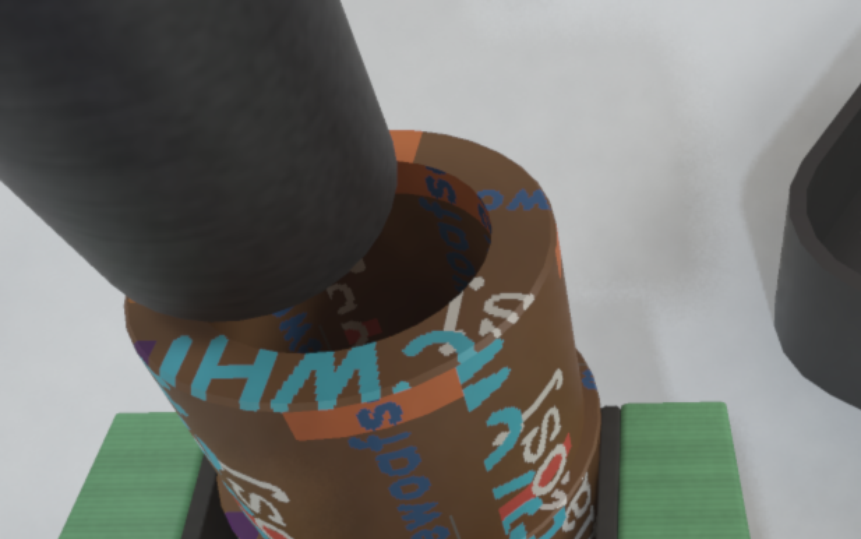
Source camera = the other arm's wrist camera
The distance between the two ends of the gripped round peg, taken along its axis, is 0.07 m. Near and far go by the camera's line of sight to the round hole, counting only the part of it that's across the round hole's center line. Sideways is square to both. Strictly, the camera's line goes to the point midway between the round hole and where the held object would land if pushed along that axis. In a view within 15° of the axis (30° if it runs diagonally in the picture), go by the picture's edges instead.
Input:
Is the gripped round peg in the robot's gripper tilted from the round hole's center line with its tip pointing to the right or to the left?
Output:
right

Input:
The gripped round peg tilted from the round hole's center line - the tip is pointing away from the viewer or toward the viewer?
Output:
away

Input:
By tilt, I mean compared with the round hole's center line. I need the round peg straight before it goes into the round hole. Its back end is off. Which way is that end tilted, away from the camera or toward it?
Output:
Toward the camera.

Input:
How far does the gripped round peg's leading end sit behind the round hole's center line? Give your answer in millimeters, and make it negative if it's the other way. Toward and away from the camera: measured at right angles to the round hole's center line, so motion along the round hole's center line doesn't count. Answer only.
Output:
2.7

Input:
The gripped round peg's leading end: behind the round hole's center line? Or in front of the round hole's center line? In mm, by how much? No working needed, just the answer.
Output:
2.7 mm behind

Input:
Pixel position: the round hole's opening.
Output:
[344, 247]

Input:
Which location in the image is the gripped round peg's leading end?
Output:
[239, 181]

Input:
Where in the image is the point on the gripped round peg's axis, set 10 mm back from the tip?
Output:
[176, 85]

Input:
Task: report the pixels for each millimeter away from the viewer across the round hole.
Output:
8.1

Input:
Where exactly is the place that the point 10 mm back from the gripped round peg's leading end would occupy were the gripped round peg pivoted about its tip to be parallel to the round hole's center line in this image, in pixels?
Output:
[178, 48]

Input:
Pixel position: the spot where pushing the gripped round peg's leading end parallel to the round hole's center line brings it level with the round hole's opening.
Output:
[270, 248]

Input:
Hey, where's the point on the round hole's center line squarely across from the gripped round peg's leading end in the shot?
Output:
[318, 179]
